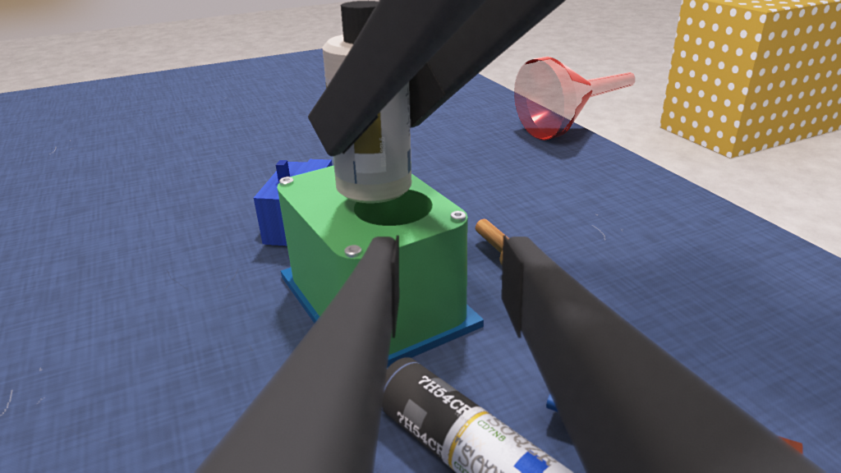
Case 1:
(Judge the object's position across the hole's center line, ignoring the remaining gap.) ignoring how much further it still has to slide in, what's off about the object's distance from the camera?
it's too far
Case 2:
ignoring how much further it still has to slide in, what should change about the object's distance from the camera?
make it closer
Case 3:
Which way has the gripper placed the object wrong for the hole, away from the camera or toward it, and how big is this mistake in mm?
Away from the camera, 3 mm.
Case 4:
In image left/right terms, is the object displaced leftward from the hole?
Yes
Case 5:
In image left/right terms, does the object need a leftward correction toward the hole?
No
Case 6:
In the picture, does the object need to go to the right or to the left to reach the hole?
It needs to go to the right.
